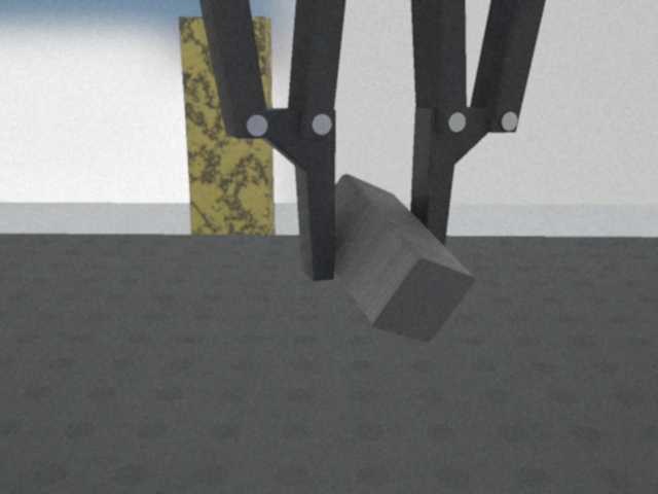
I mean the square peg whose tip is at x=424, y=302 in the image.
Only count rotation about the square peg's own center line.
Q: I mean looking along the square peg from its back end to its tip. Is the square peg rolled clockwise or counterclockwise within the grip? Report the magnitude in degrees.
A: counterclockwise, 26 degrees
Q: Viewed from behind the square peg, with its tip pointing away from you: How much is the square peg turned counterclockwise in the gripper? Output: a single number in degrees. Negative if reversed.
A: 26
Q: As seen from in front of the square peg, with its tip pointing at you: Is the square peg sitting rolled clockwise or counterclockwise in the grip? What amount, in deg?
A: clockwise, 26 degrees
